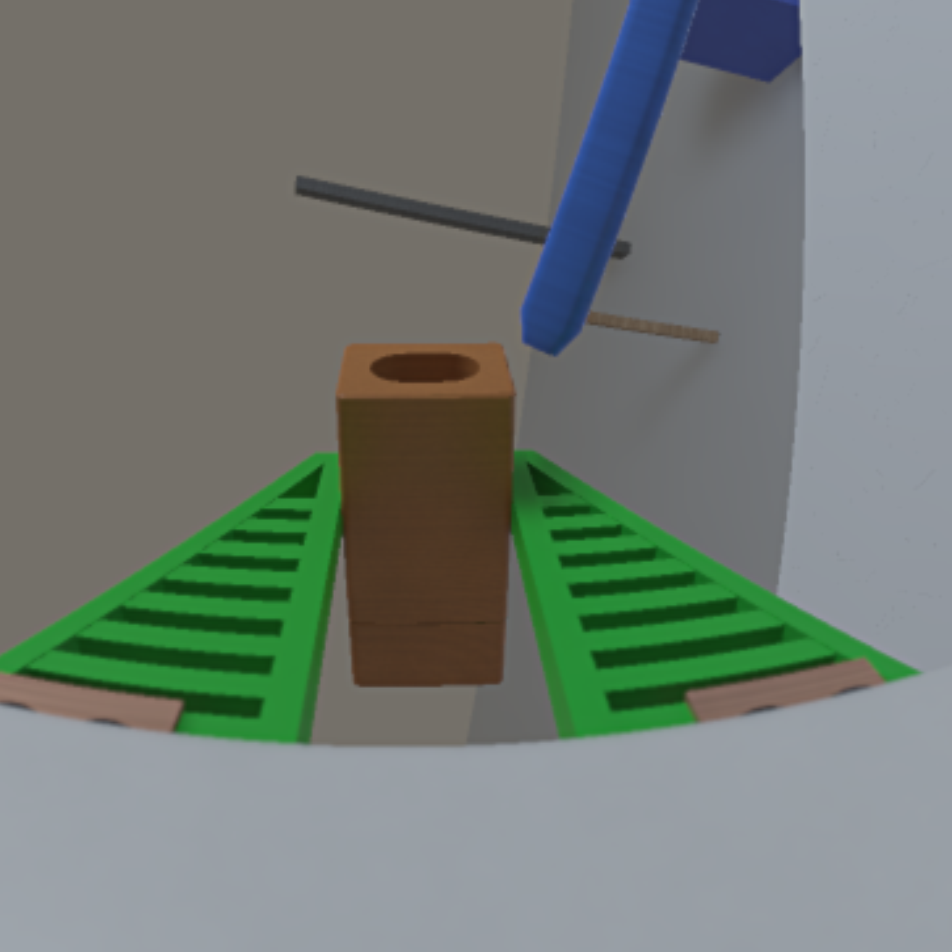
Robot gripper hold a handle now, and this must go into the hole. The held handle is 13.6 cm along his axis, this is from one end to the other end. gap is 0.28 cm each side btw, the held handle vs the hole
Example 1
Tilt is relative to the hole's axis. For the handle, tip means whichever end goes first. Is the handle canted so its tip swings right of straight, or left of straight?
Left

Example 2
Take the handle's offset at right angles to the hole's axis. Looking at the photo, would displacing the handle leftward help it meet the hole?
Yes

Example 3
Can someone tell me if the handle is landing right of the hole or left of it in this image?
It's landing right of it.

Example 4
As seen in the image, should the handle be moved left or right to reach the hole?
Left

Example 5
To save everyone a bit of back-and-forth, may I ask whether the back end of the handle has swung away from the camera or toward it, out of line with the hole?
Away

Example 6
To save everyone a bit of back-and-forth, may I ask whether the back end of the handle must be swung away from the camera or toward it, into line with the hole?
Toward

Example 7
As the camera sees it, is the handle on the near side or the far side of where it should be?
the far side

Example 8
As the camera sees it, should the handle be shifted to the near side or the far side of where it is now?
the near side
